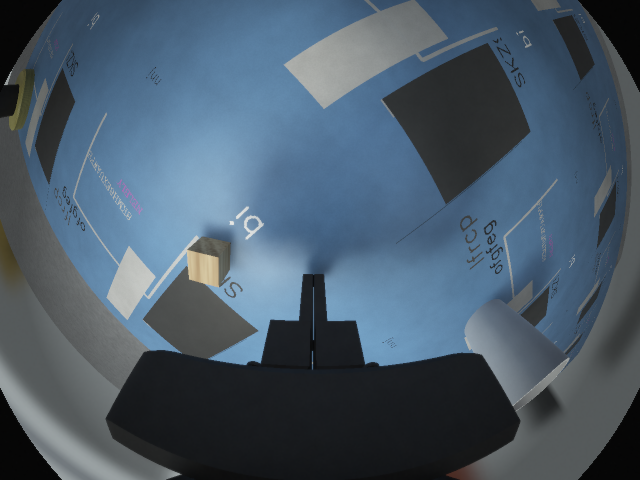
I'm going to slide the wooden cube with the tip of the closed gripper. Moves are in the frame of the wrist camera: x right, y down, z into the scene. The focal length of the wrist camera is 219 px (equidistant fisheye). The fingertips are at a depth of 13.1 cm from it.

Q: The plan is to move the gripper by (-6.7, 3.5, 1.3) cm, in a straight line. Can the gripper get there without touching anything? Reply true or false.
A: true
